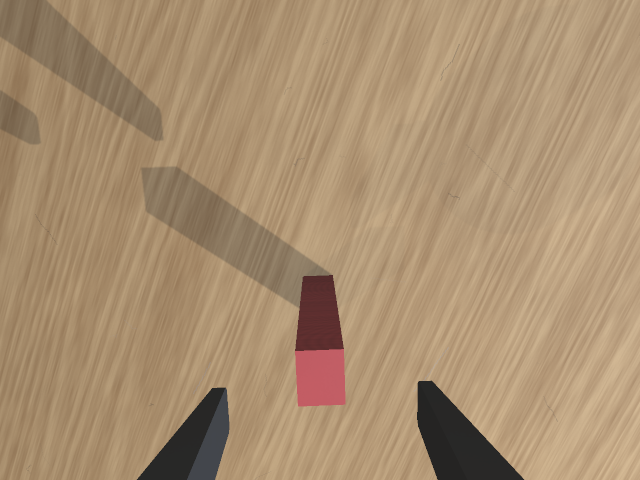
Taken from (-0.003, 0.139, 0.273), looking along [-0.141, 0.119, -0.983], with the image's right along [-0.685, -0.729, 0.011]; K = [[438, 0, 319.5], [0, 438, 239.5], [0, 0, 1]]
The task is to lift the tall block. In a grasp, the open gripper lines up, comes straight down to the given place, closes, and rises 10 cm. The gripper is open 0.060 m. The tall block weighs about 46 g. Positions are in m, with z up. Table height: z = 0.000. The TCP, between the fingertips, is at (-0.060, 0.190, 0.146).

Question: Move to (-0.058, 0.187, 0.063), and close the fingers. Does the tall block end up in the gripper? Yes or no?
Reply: Yes
